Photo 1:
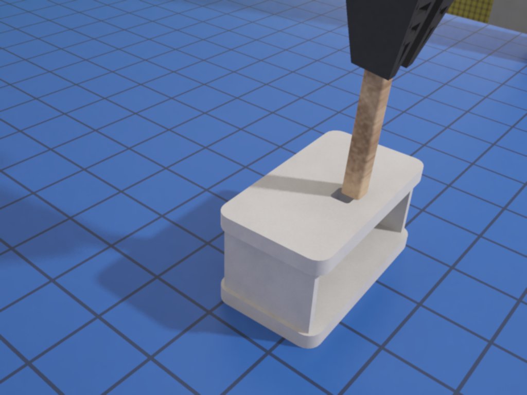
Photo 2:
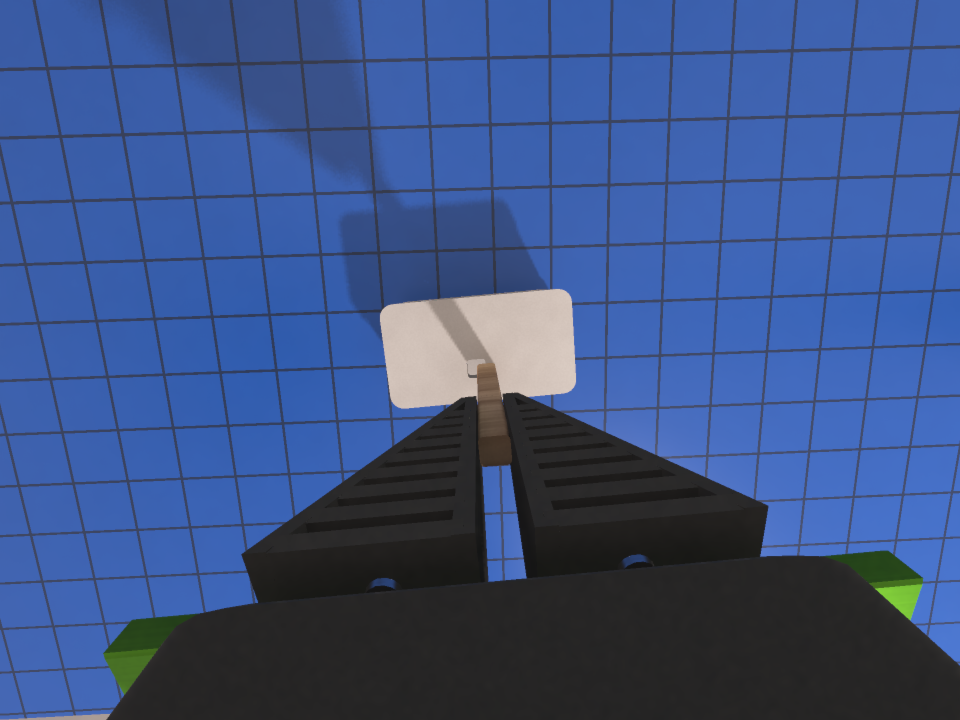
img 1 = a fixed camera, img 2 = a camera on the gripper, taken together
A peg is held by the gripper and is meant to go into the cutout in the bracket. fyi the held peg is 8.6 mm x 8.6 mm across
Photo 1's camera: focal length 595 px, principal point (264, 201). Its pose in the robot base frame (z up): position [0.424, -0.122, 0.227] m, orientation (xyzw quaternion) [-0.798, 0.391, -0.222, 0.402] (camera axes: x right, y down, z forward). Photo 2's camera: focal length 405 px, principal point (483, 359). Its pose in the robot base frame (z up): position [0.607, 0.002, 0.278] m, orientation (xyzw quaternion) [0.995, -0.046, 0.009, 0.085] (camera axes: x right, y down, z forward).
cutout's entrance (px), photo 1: (344, 195)
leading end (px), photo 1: (354, 191)
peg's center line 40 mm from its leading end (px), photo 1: (372, 104)
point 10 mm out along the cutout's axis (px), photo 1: (347, 174)
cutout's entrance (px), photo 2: (476, 368)
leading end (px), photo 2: (486, 372)
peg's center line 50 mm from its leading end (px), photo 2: (490, 407)
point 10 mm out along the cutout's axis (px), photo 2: (476, 372)
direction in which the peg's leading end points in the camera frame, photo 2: [-0.02, -0.22, 0.98]
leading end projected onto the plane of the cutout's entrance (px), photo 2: (486, 372)
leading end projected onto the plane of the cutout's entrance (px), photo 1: (354, 192)
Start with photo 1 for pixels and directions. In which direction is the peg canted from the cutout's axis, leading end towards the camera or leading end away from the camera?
away
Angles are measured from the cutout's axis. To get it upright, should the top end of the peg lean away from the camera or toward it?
away
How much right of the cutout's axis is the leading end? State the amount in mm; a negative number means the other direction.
4
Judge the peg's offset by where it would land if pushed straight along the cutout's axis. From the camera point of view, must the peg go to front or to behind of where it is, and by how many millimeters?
To front, 3 mm
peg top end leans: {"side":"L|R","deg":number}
{"side":"R","deg":2}
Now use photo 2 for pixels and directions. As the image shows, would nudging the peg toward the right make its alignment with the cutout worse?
Yes
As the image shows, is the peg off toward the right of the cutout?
Yes
